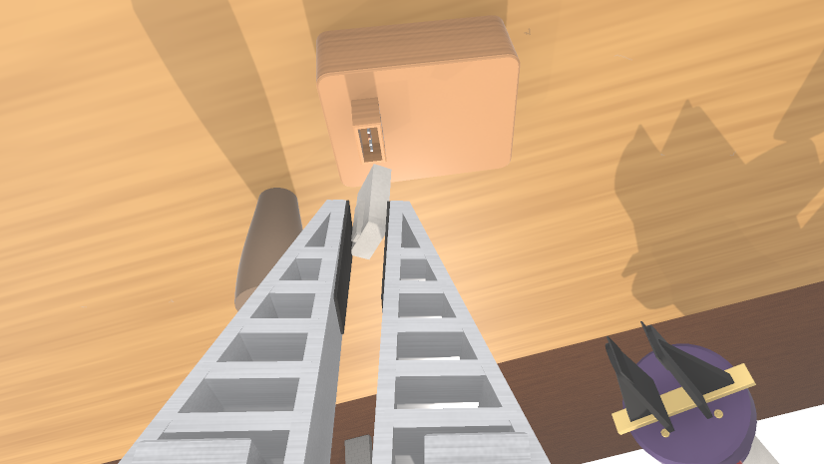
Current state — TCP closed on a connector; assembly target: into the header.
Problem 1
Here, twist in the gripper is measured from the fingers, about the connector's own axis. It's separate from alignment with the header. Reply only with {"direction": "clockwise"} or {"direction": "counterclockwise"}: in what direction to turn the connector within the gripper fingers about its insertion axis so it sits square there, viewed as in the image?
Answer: {"direction": "counterclockwise"}

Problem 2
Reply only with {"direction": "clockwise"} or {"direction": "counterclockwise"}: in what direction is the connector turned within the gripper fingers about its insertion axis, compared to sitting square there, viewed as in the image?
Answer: {"direction": "clockwise"}

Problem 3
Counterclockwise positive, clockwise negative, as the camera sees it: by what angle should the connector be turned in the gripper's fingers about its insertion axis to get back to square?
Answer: 23.1°

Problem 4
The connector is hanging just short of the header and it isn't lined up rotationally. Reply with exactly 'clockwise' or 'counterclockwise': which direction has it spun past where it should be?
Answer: clockwise

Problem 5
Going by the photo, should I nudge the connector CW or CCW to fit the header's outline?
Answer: Nudge it 27.5° CCW.

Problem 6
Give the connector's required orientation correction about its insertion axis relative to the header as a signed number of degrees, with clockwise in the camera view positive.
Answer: -27.5°

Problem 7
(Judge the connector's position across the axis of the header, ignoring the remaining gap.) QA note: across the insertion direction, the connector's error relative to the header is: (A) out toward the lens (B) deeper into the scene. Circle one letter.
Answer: A

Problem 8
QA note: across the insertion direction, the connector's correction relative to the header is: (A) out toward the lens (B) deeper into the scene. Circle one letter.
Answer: B

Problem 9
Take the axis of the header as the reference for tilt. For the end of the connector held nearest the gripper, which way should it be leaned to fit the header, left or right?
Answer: right
